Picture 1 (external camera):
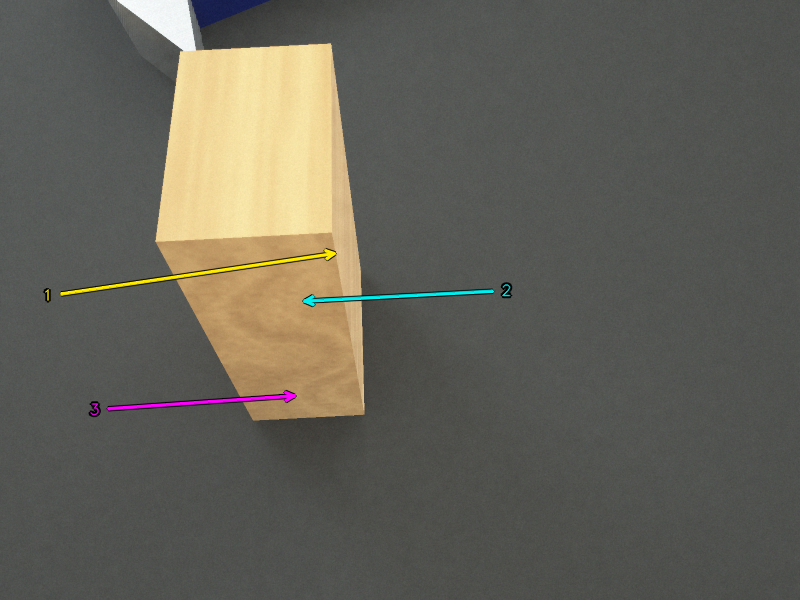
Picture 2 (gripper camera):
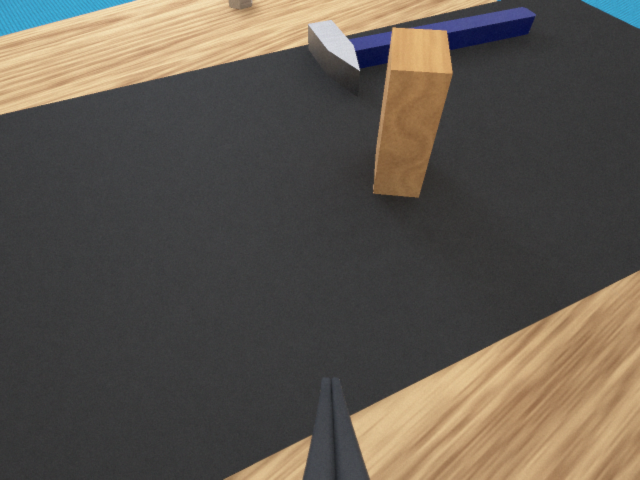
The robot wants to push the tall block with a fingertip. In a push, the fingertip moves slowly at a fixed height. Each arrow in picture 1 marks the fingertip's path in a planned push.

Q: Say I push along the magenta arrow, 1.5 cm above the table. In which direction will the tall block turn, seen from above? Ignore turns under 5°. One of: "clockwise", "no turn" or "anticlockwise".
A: anticlockwise

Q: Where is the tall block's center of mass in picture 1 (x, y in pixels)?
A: [286, 260]
